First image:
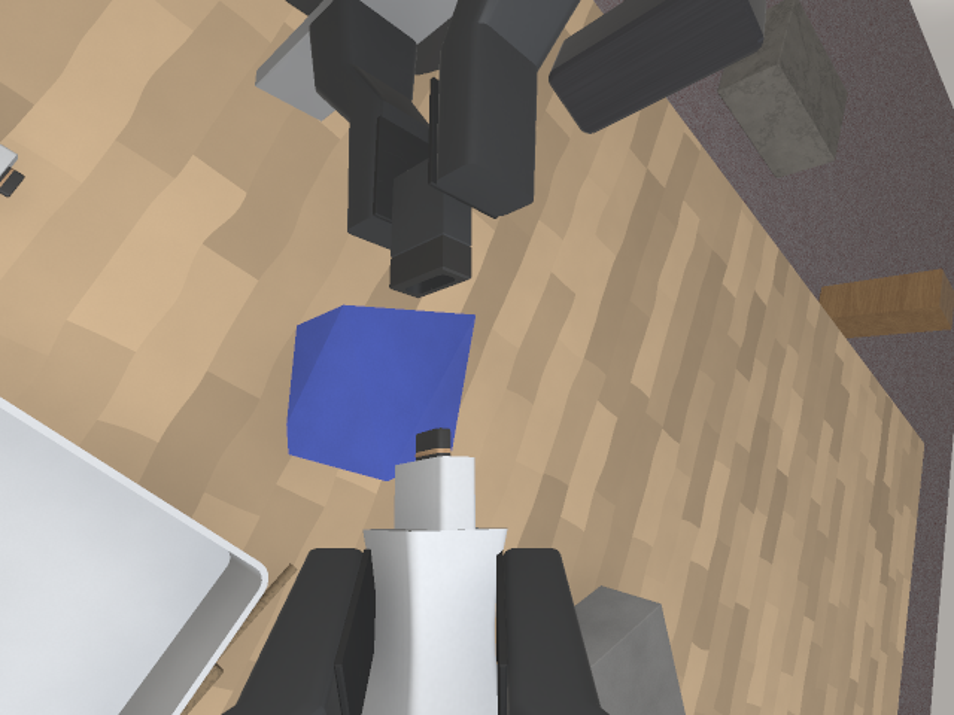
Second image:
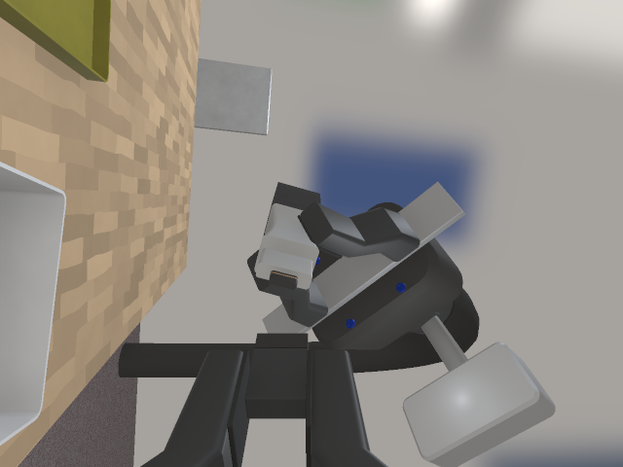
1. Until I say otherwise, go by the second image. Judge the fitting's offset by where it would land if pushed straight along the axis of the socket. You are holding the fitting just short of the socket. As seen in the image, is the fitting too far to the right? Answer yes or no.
No

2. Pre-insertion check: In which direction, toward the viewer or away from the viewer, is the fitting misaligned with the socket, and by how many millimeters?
Toward the viewer, 2.8 mm

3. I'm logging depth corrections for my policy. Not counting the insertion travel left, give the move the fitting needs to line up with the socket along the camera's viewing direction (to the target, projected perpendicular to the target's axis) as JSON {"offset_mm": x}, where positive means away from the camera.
{"offset_mm": 2.8}

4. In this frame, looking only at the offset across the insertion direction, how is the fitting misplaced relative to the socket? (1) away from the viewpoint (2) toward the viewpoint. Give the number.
2
